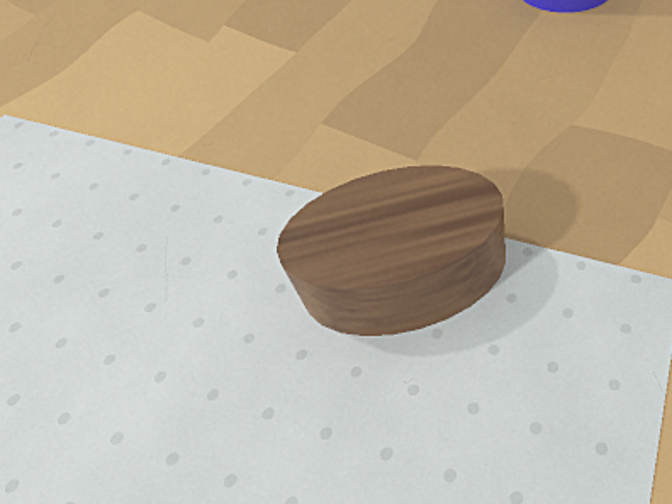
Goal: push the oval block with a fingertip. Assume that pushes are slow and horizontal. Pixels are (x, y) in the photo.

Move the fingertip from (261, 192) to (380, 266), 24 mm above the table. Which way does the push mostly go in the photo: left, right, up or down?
right

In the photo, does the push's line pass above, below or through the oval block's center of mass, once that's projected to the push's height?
Below it

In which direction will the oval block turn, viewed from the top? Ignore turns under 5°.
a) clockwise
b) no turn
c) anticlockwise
c
